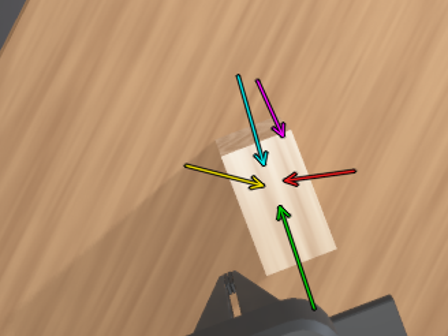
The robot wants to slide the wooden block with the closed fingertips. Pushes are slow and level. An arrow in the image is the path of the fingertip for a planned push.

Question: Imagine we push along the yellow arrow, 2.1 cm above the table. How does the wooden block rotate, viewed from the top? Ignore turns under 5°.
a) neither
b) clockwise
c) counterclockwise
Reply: b
